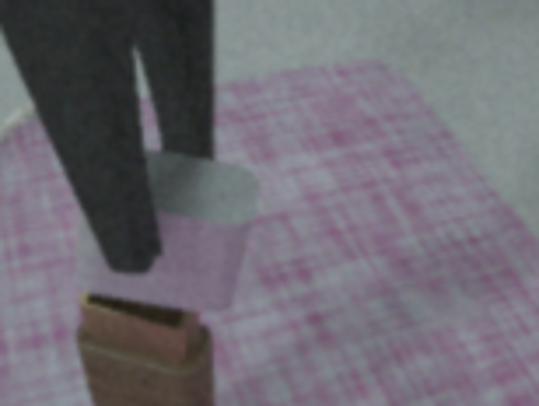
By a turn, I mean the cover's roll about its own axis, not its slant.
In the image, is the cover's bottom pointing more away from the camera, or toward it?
Away
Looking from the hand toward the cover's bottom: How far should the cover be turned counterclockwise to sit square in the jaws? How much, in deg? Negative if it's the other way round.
-15.5
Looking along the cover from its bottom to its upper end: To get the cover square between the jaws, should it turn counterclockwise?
Yes
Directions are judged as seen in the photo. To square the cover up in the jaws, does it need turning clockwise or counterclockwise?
Clockwise
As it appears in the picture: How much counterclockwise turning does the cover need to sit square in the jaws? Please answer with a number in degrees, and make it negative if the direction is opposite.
-15.5
